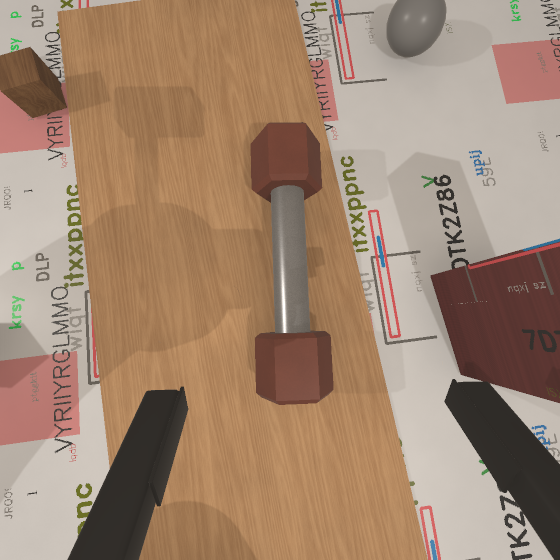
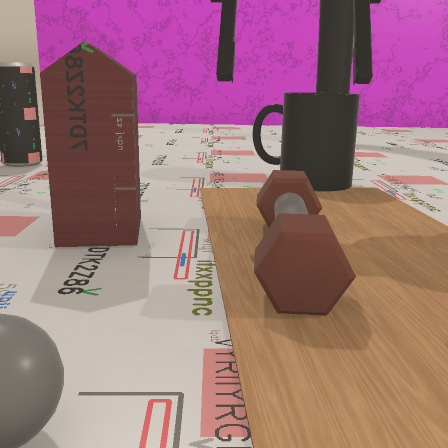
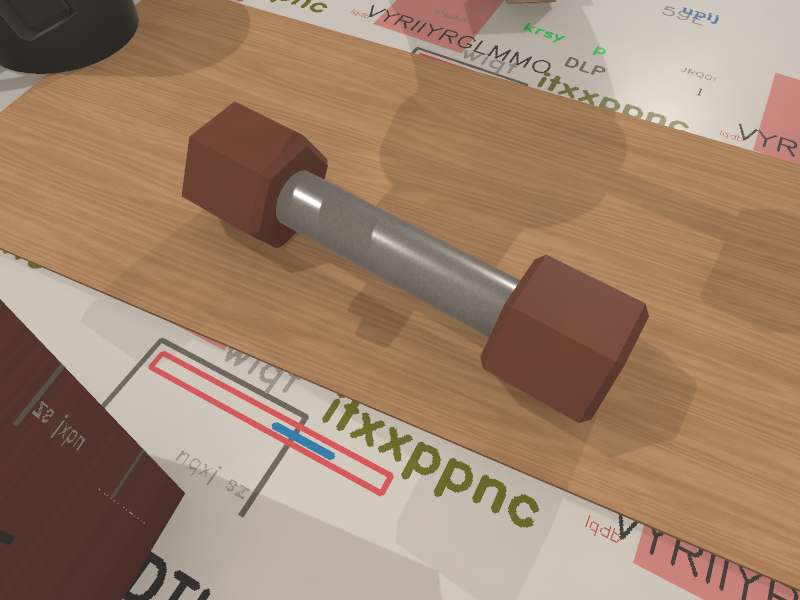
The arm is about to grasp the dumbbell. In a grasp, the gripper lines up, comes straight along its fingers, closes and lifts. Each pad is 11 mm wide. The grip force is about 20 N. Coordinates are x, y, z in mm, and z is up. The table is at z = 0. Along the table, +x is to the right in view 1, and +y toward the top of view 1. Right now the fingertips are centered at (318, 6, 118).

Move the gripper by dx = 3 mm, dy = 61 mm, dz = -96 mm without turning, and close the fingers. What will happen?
It's held firmly, and lifts cleanly.

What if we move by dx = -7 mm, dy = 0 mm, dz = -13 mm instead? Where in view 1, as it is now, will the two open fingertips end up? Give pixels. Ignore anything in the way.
(176, 388) and (409, 382)

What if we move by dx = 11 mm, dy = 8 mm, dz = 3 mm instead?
(216, 375) and (481, 369)

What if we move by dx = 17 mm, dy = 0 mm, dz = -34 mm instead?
(245, 378) and (441, 373)

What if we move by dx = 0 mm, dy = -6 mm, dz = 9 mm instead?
(177, 424) and (465, 415)

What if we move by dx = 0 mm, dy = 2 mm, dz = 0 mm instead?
(186, 390) and (447, 383)

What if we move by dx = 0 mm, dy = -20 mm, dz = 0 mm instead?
(183, 459) and (452, 450)

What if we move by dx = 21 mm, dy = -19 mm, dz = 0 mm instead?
(247, 455) and (511, 446)
